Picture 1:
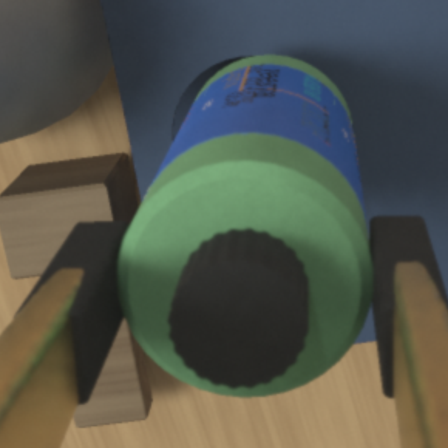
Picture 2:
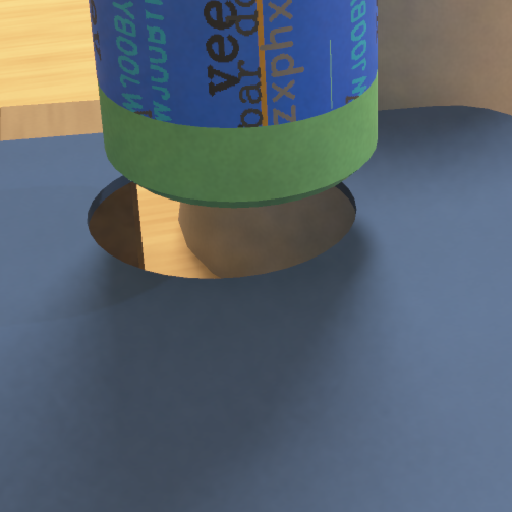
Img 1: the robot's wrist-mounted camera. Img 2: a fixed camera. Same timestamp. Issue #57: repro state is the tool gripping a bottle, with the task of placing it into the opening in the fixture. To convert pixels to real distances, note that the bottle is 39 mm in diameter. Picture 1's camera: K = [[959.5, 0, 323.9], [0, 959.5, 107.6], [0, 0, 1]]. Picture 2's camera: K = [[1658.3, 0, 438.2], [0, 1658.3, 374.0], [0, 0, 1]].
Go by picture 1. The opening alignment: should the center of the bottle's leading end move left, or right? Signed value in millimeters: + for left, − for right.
+4.2
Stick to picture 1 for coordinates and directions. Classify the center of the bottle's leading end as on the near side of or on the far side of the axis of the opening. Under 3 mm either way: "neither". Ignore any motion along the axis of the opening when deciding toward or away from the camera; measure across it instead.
near side
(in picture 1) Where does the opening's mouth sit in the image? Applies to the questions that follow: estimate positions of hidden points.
(252, 135)
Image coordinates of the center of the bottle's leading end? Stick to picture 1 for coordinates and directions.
(270, 134)
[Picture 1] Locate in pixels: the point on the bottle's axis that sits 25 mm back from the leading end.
(265, 166)
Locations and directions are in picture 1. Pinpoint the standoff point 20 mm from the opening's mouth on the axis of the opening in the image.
(247, 158)
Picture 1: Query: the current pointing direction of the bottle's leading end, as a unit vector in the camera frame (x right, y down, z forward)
[-0.01, -0.24, 0.97]
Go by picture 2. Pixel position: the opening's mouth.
(222, 210)
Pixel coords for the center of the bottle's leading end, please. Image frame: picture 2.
(242, 150)
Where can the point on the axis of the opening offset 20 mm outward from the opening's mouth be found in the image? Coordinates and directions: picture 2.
(214, 88)
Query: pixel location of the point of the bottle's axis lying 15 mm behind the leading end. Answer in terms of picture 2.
(237, 53)
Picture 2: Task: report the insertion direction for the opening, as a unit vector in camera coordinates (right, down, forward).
[-0.02, 0.83, 0.56]
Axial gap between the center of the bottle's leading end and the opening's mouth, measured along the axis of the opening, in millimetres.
12.4 mm
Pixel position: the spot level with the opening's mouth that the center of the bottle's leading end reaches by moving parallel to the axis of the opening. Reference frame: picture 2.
(247, 226)
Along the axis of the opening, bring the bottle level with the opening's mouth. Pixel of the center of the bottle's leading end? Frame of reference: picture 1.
(273, 120)
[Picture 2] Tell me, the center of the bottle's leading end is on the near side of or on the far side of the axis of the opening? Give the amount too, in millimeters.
5.3 mm to the near side
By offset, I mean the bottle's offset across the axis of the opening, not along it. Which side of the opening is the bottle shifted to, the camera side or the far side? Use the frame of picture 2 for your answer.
The camera side, 5.3 mm.
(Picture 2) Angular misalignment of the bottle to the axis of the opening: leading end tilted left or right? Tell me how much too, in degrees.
0 degrees
